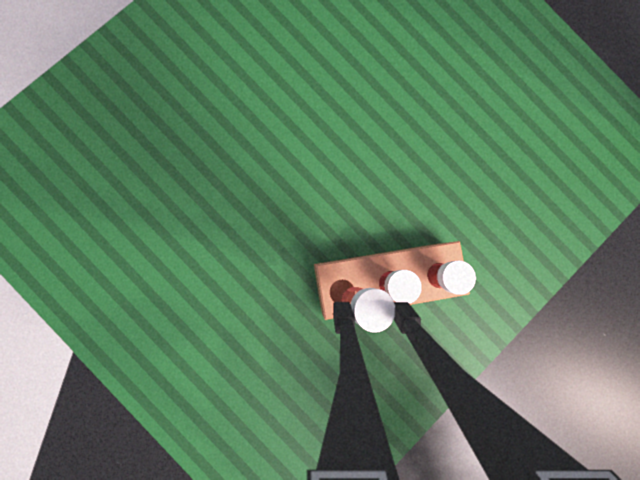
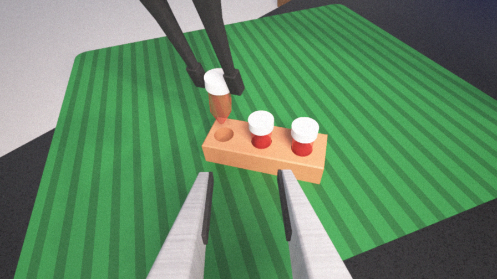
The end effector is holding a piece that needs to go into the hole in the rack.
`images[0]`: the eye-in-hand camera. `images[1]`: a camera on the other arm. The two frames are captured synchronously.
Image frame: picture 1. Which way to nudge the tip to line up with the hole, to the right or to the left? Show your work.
Tip at (348, 298), hole at (342, 292)
Gap along the axis ≈ 17.7 mm
Pushed straight in, it lands at (344, 294)
Its miss has a component of 1.8 px to the right
Scale that way ≈ 1.41 px/mm
Offset = 1.8 / 1.41 = 1.3 mm
Final answer: left

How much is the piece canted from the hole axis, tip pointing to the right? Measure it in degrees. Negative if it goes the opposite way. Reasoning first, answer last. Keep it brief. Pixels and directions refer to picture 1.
Tip at (348, 298)
30 mm back along its center line: (363, 304)
If it were straight, that would be at (357, 304)
The difference has a component of 5.8 px to the right
At about 1.8 px/mm, that's 5.8 / 1.8 = 3.2 mm
Its rear end leans asin(3.2 / 30) = 6° that way, so its tip points to the left
Final answer: -6

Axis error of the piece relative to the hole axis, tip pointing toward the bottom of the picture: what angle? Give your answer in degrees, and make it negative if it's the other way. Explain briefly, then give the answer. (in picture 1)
Tip at (348, 298)
30 mm back along its center line: (363, 304)
If it were straight, that would be at (357, 304)
The difference has a component of 0.3 px toward the bottom of the picture
At about 1.84 px/mm, that's 0.3 / 1.84 = 0.2 mm
Its rear end leans asin(0.2 / 30) = 0° that way
Final answer: 0
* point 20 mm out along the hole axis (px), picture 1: (347, 295)
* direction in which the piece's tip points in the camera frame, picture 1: [-0.16, 0.06, 0.99]
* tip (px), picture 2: (221, 122)
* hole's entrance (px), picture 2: (223, 134)
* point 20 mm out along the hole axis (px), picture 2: (221, 118)
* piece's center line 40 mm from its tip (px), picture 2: (219, 86)
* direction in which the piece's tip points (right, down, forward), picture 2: [-0.05, 0.64, 0.77]
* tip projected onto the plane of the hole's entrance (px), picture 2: (224, 136)

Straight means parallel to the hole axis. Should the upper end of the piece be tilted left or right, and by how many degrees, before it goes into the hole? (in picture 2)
Left, 5 degrees

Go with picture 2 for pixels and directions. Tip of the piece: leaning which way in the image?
Left
